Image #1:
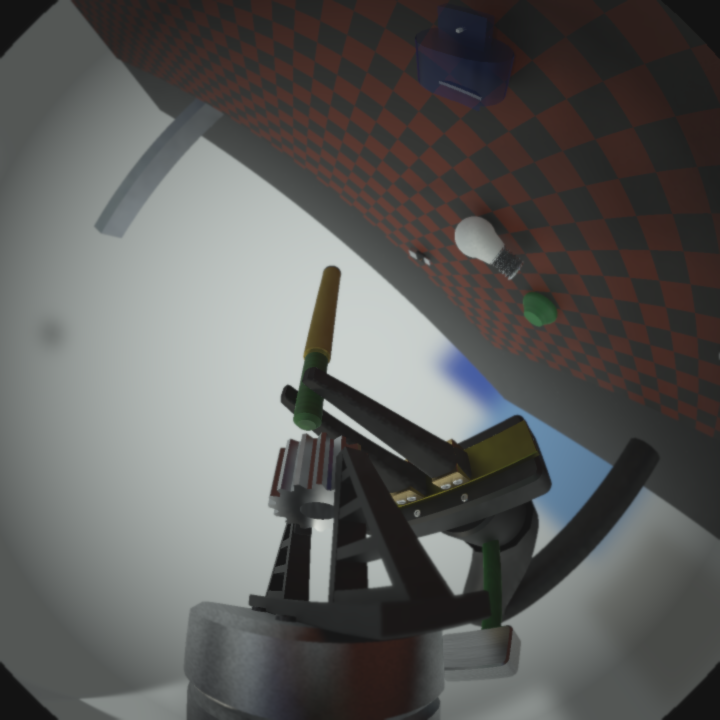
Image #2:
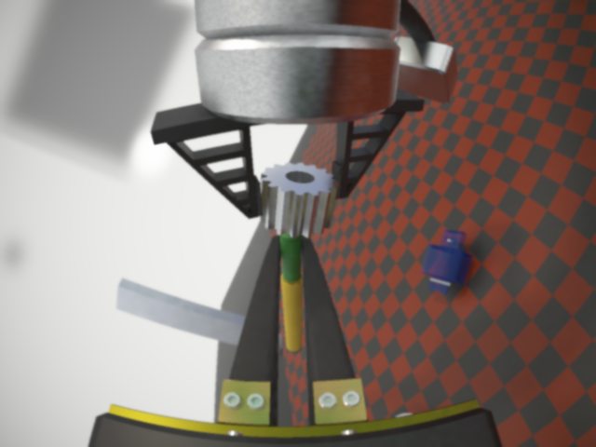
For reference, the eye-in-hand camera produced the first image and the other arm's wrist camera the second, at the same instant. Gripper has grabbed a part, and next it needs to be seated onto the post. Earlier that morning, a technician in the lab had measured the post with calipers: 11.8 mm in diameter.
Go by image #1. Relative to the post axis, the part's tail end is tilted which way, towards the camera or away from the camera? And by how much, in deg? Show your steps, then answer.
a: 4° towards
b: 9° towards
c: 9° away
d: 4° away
Leading end at (323, 463)
20 mm back along its center line: (319, 508)
If it were straight, that would be at (320, 511)
The difference has a component of 2.7 px towards the camera
At about 0.87 px/mm, that's 2.7 / 0.87 = 3.1 mm
Its tail end leans asin(3.1 / 20) = 9° that way, so its leading end points away from the camera
So: b
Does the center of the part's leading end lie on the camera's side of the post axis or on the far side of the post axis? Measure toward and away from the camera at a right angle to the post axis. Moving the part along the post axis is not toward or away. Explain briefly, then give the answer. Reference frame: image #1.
Image #1: leading end at (323, 463), post at (306, 425)
Image #2: leading end at (295, 216), post at (290, 228)
Let g be the gap along the axis, d the offset away from image #1's camera, and s the offset to the right in image #1
s ≈ 8.3 mm
In image #1 it looks 13.7 mm out along the axis: 0.82 g + 0.56 d - 0.02 s = 13.7
In image #2 it looks 5.6 mm out along the axis: 0.76 g - 0.38 d - 0.52 s = 5.6
Solving: g = 14.7 mm, d = 3.3 mm
So: Far side
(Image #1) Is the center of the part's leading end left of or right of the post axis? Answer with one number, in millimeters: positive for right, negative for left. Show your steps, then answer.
Leading end at (323, 463), post at (306, 425)
Gap along the axis ≈ 14.6 mm
Pushed straight on, it lands at (326, 432)
Its miss has a component of 20.4 px right
Scale that way ≈ 2.44 px/mm
Offset = 20.4 / 2.44 = 8.4 mm
So: 8.4
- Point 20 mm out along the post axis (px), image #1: (300, 469)
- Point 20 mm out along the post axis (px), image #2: (289, 197)
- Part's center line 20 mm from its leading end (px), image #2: (299, 179)
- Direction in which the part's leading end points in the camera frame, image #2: [-0.11, 0.83, 0.54]
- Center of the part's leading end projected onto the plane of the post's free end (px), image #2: (295, 238)
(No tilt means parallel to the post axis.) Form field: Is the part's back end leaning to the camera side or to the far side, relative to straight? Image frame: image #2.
The back end leans 6° to the far side.
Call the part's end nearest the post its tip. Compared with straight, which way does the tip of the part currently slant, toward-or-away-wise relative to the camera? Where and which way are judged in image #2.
Toward the camera
